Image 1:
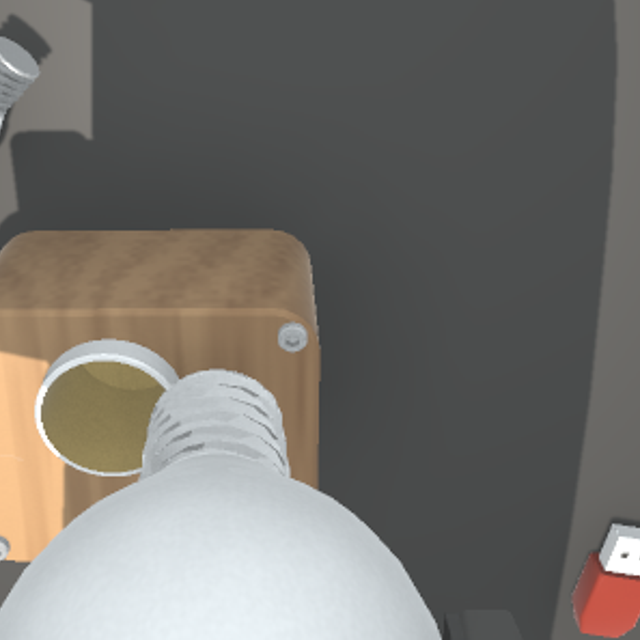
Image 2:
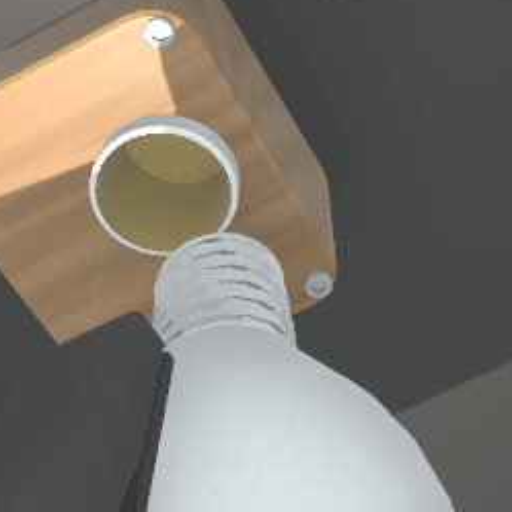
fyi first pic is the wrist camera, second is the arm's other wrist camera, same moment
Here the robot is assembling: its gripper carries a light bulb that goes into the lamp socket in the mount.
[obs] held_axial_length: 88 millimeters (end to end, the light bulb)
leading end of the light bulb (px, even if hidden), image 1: [215, 426]
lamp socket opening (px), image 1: [108, 418]
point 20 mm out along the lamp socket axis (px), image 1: [85, 497]
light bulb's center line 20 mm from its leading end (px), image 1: [214, 499]
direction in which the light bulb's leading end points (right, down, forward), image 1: [-0.06, -0.22, 0.97]
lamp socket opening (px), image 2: [163, 194]
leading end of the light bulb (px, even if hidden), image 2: [220, 284]
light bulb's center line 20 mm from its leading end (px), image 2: [224, 361]
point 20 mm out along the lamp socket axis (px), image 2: [145, 258]
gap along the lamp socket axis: 3.5 mm
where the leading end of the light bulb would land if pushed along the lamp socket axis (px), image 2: [221, 273]
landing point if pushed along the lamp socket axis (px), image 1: [216, 414]

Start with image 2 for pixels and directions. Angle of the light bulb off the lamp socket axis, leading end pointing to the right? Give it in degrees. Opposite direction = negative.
-7

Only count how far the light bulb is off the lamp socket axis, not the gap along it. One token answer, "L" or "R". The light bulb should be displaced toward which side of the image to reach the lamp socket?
L

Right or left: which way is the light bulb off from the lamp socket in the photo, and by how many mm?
Right, 14.2 mm

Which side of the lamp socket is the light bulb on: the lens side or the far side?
the far side

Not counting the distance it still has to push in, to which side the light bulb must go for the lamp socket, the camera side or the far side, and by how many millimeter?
To the camera side, 15.7 mm.

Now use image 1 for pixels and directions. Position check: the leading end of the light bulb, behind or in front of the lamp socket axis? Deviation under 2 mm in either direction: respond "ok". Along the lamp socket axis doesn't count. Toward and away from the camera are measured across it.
in front

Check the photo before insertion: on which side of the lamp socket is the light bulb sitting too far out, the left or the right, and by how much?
The right, 20.5 mm

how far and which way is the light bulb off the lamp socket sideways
20.5 mm right
